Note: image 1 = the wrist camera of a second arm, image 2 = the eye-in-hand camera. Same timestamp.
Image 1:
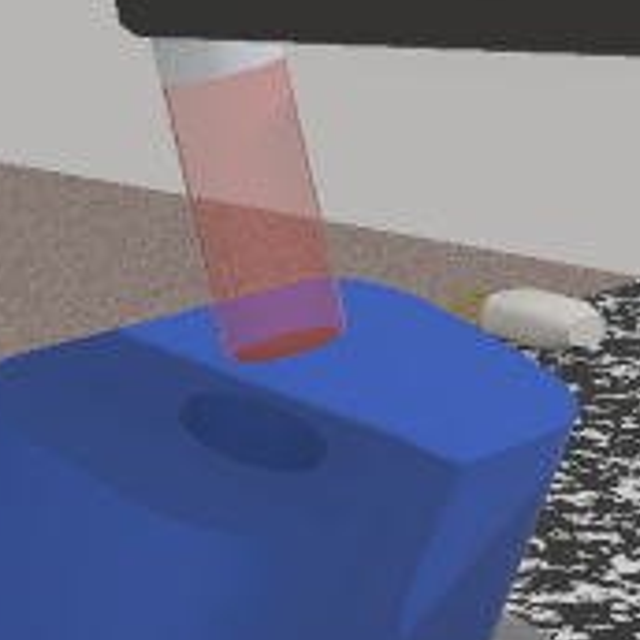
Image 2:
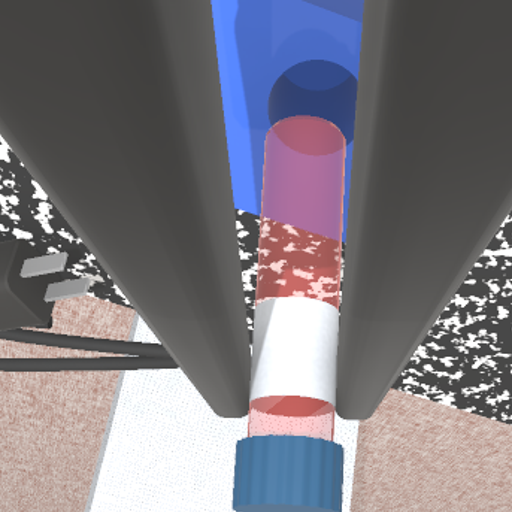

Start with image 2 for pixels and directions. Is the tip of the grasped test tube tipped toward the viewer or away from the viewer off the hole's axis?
toward
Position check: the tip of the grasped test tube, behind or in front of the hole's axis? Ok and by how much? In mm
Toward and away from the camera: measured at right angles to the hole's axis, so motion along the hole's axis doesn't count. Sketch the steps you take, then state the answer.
Image 2: tip at [305, 136], hole at [316, 109]
Image 1: tip at [287, 344], hole at [254, 431]
Let g be the gap along the axis, d the offset away from image 2's camera, and s the offset to the right in image 2
s ≈ -1.7 mm
In image 2 it looks 4.0 mm out along the axis: 0.41 g + 0.91 d + 0.01 s = 4.0
In image 1 it looks 9.5 mm out along the axis: 0.92 g + 0.07 d - 0.4 s = 9.5
Solving: g = 9.6 mm, d = 0.1 mm
Answer: 0.1 mm behind
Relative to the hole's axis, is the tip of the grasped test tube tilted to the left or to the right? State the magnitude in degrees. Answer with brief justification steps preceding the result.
Tip at [305, 136]
50 mm back along its center line: [290, 439]
If it were straight, that would be at [299, 326]
The difference has a component of 8.8 px to the left
At about 7.41 px/mm, that's 8.8 / 7.41 = 1.2 mm
Its rear end leans asin(1.2 / 50) = 1° that way, so its tip points to the right
Answer: 1° right
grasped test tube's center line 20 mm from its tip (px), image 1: [244, 160]
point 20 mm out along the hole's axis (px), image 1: [315, 261]
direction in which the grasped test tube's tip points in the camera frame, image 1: [0.21, 0.97, 0.08]
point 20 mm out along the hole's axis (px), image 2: [315, 167]
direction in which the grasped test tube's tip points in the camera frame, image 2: [0.05, -0.98, 0.20]
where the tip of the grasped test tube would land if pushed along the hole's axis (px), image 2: [306, 110]
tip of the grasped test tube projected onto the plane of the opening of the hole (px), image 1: [258, 425]
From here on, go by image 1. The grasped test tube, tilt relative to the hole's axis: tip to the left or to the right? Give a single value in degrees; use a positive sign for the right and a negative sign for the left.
32
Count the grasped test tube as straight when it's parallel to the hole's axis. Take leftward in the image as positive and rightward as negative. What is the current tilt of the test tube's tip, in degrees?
-32°
